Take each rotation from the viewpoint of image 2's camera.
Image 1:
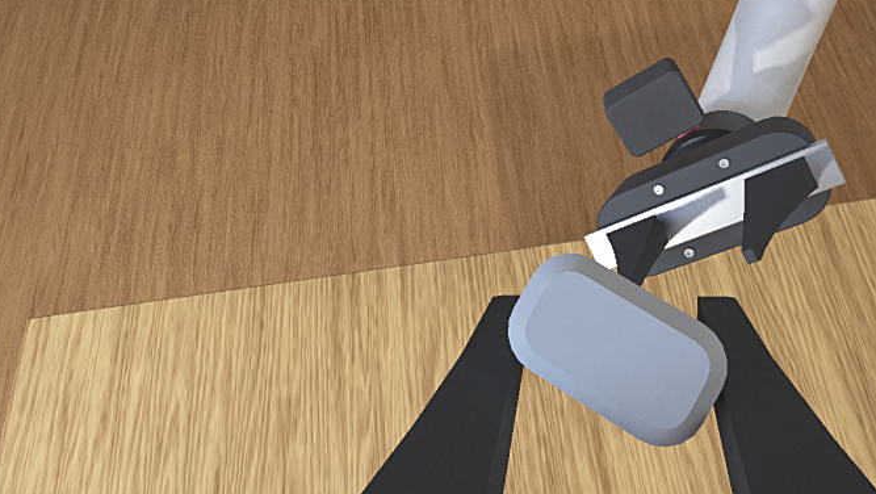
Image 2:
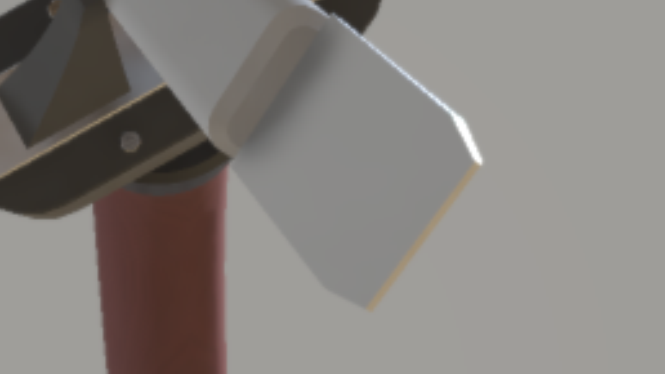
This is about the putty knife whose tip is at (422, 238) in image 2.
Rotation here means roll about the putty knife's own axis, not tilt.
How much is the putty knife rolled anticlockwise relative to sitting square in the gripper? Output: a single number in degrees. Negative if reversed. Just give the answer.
31
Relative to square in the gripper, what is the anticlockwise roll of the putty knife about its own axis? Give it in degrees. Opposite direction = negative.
31
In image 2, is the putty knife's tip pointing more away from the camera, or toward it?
Toward
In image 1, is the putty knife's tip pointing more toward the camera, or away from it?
Away
